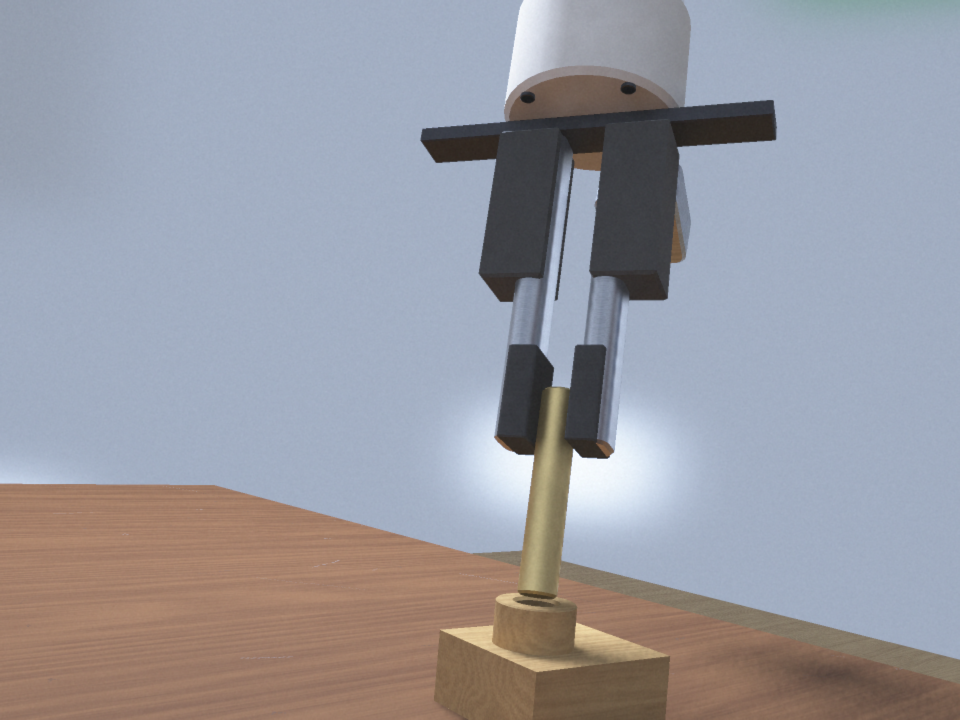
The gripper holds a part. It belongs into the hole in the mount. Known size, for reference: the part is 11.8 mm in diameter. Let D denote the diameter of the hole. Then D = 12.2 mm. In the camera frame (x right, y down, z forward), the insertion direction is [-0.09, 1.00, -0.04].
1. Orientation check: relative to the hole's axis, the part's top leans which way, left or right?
right
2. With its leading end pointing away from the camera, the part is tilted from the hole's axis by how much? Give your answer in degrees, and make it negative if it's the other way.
-17
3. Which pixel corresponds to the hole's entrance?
(536, 601)
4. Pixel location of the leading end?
(536, 596)
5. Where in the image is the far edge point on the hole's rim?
(536, 597)
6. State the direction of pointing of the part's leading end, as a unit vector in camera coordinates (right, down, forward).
[-0.14, 0.93, -0.33]
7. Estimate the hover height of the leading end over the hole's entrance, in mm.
1.7 mm
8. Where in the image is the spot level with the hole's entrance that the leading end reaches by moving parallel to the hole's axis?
(536, 602)
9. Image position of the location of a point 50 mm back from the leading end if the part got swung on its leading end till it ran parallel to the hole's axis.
(551, 425)
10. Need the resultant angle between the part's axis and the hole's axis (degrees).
17°
